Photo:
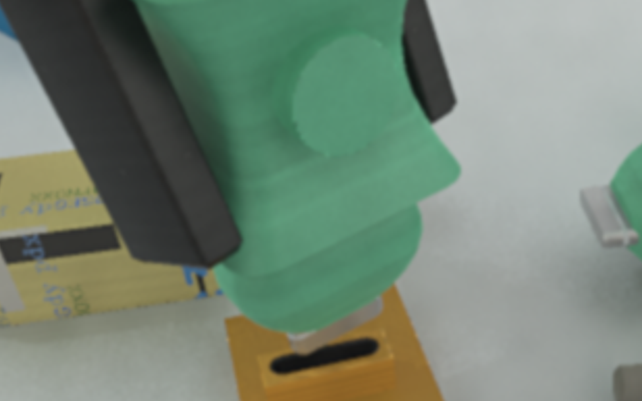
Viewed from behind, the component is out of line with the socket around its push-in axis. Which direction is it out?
Counterclockwise
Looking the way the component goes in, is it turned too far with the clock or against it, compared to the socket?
Against it
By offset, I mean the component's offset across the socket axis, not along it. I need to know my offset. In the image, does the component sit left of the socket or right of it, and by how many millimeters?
Right of it, 3.6 mm
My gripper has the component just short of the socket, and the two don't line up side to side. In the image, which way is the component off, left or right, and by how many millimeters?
Right, 3.6 mm
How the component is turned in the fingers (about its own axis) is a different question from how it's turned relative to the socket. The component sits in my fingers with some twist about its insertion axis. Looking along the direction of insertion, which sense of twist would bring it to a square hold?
Counterclockwise
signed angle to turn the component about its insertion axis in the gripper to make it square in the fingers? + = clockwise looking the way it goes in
-15°
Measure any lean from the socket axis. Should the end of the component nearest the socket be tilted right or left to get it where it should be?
left
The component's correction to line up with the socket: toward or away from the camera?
Toward
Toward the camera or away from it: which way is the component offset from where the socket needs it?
Away
